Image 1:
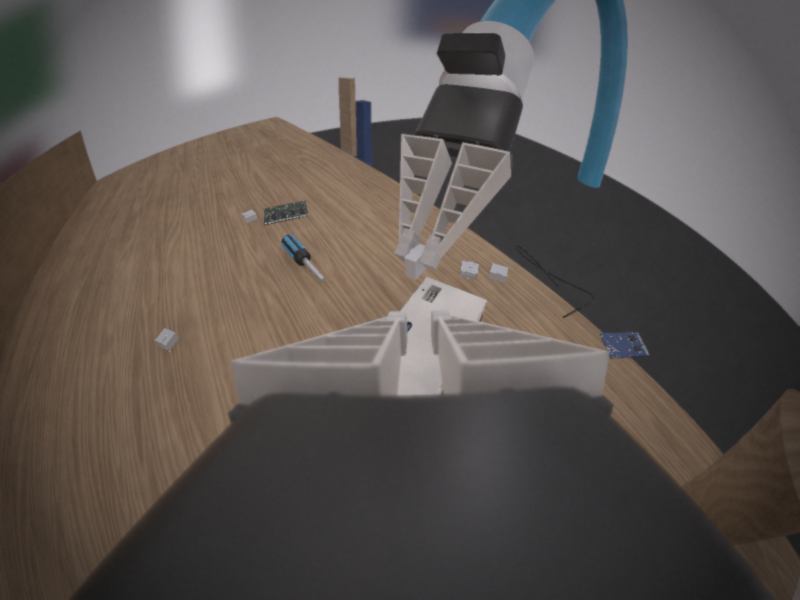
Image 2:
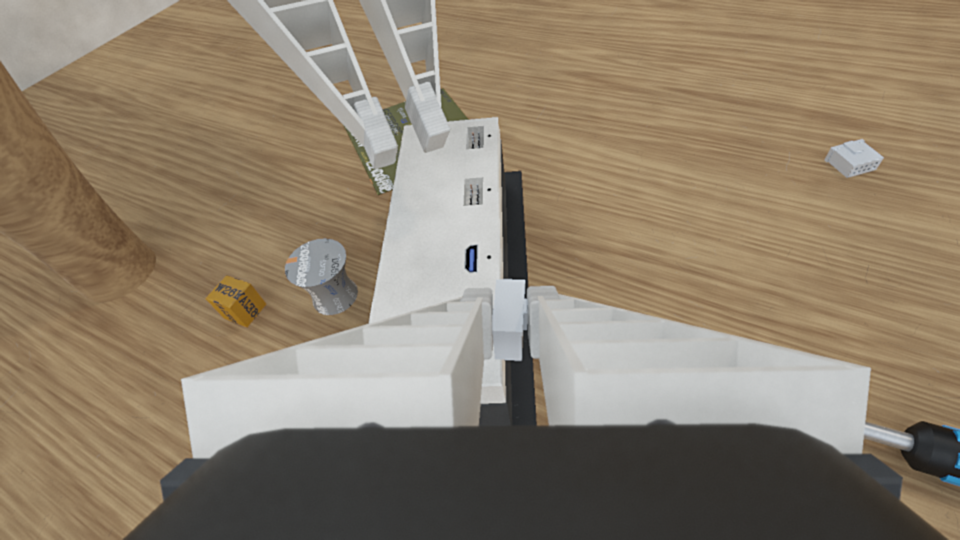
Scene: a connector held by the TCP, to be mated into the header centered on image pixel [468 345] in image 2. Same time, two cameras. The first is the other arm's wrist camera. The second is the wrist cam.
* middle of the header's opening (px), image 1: (431, 293)
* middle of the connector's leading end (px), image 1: (417, 271)
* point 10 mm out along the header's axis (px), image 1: (433, 283)
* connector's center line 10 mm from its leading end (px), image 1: (417, 260)
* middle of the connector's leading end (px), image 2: (509, 336)
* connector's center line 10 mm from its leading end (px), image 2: (509, 318)
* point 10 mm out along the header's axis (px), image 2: (464, 330)
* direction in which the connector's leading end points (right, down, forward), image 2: [0.06, 0.66, 0.75]
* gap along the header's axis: 12 mm
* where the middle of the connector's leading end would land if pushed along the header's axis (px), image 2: (512, 353)
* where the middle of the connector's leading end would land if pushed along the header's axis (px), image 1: (416, 283)

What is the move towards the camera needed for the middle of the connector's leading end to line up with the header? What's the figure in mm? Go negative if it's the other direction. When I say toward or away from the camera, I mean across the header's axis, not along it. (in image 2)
-7

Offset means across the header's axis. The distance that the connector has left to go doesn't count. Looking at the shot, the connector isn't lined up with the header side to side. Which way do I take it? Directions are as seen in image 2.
Left

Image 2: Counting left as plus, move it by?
14 mm

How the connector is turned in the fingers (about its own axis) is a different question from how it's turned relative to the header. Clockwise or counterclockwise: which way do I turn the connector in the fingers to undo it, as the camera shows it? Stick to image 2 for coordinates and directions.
counterclockwise

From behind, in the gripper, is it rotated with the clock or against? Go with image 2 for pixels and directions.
with

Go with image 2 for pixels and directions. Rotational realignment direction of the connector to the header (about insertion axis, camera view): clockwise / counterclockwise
counterclockwise

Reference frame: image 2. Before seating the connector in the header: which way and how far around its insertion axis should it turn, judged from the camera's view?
counterclockwise 5°
